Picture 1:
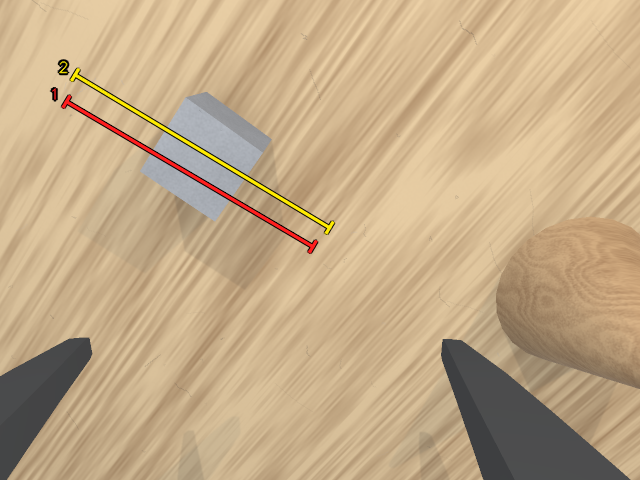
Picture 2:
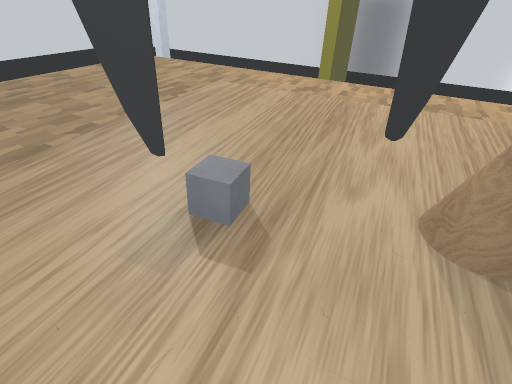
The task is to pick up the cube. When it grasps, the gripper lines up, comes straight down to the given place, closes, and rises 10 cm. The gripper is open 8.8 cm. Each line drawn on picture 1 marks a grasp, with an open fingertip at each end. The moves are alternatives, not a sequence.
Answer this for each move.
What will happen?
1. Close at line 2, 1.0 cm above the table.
It's held firmly, and lifts cleanly.
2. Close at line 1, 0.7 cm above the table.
It's held firmly, and lifts cleanly.
